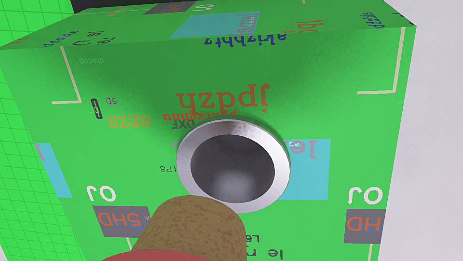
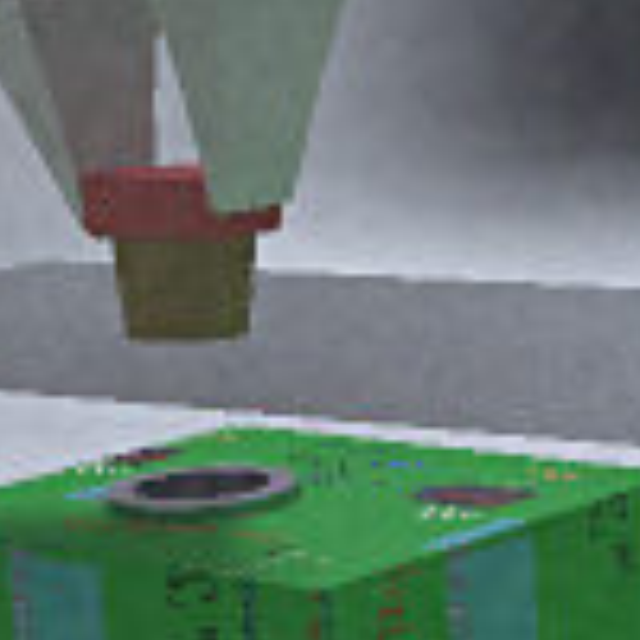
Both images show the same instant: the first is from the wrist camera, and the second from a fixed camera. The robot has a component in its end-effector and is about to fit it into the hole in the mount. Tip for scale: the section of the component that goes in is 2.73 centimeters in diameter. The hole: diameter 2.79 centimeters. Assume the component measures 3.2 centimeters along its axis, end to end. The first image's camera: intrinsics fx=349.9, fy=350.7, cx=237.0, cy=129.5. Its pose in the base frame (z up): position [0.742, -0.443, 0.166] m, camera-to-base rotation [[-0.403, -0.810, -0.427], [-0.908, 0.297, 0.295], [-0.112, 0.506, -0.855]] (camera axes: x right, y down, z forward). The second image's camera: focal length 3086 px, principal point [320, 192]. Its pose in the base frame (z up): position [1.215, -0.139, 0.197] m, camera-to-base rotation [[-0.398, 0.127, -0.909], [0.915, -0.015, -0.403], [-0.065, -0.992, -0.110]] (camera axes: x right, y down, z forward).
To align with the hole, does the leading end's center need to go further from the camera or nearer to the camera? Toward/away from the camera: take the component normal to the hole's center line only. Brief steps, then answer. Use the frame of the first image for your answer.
The first image: leading end at [198, 230], hole at [232, 170]
The second image: leading end at [187, 334], hole at [202, 484]
Let g be the gap along the axis, d the offset away from the first image's camera, and s the offset to the right in the first image
s ≈ -5.3 mm
In the first image it looks 15.8 mm out along the axis: 0.61 g + 0.79 d + 0.03 s = 15.8
In the second image it looks 28.8 mm out along the axis: 0.98 g + 0.09 d + 0.18 s = 28.8
Solving: g = 30.7 mm, d = -3.5 mm
So: Further
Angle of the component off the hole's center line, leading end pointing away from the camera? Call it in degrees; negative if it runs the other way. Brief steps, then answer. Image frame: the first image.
If it were straight, the component would be seen about 48° from end-on
It's seen about 51° from end-on
Its tail end leans 51 - 48 = 3° further from the camera, so its leading end points nearer to the camera
So: -3
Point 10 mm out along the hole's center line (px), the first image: [228, 190]
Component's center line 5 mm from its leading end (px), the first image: [194, 246]
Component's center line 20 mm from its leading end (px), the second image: [183, 231]
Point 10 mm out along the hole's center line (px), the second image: [198, 434]
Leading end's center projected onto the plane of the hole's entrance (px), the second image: [198, 491]
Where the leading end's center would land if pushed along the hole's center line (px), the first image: [218, 158]
